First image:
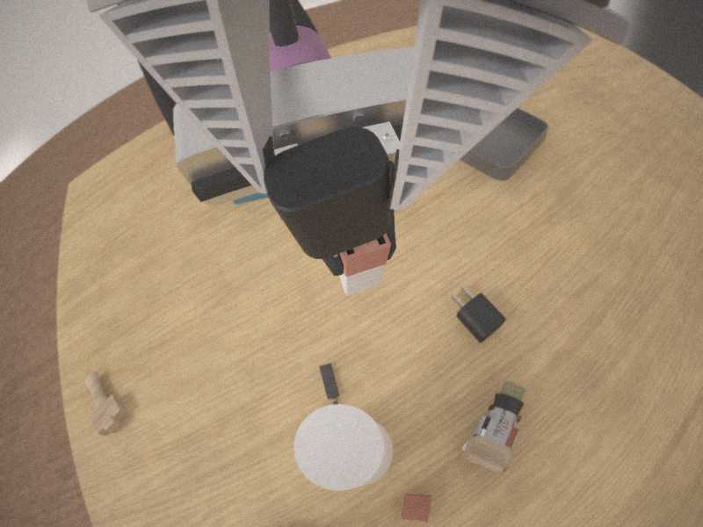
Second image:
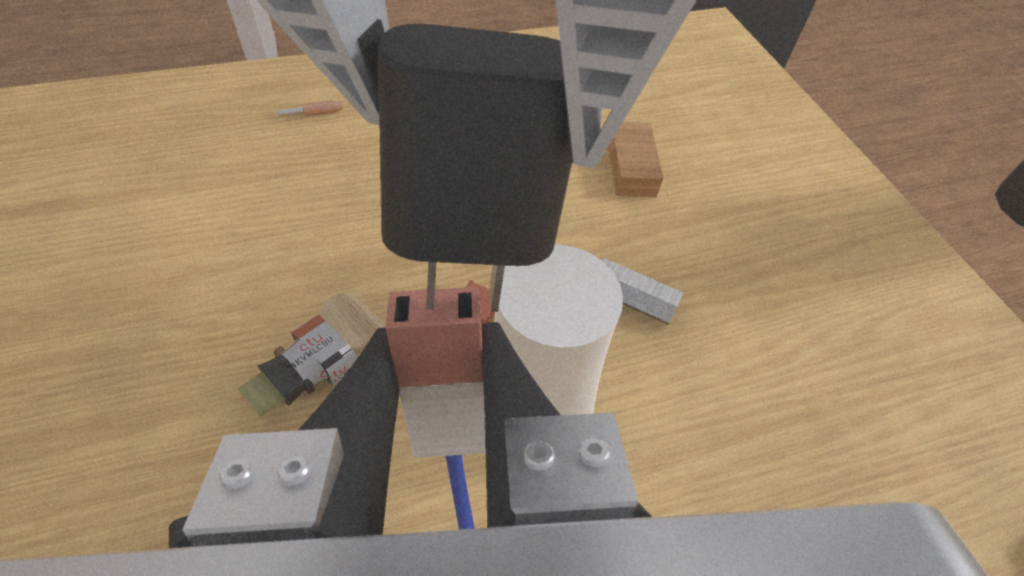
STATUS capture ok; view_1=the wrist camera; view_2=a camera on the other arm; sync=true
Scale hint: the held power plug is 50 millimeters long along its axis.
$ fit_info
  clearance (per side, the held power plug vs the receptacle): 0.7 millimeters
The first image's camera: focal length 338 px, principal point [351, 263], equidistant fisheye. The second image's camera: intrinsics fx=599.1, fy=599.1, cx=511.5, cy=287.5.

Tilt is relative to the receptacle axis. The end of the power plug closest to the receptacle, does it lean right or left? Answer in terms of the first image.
It leans right.

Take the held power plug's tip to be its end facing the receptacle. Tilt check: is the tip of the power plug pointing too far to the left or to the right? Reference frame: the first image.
right

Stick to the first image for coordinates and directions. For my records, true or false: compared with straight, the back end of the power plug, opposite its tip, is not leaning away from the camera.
True

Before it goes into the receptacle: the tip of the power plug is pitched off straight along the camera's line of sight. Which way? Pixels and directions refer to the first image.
Away from the lens

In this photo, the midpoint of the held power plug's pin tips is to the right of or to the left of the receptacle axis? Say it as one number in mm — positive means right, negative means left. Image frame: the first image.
-5.4

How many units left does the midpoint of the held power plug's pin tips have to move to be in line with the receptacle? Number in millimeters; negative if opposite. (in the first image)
-5.4

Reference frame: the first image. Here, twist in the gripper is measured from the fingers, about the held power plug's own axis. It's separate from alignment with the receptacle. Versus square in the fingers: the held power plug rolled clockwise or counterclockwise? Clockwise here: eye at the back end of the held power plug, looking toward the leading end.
Counterclockwise

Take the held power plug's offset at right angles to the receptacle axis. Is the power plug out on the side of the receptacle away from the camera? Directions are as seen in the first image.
No

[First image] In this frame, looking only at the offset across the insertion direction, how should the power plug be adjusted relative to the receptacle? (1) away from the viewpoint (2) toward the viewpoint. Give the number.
1
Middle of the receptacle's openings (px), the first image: [363, 240]
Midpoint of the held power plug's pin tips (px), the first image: [349, 243]
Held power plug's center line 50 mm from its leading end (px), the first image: [323, 164]
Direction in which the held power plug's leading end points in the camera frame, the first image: [0.12, 0.33, 0.93]
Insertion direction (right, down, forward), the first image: [-0.01, 0.39, 0.92]
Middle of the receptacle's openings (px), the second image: [433, 306]
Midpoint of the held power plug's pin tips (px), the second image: [462, 301]
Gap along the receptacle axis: 1.1 mm
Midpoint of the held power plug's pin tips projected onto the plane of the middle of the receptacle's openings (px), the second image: [462, 305]
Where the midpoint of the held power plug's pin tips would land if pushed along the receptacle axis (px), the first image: [349, 245]

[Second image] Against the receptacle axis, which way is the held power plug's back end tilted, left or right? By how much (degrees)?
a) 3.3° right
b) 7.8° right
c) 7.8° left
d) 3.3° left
b

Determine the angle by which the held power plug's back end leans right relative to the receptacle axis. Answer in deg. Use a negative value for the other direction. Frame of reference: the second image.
7.8
